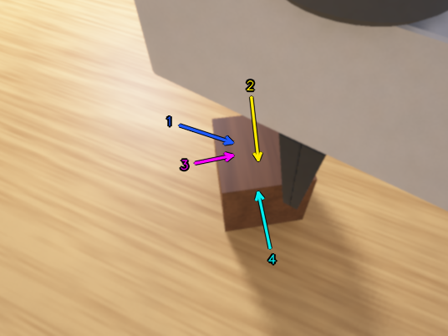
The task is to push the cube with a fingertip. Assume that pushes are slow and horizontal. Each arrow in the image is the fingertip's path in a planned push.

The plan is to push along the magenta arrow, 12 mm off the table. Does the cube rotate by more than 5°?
Yes
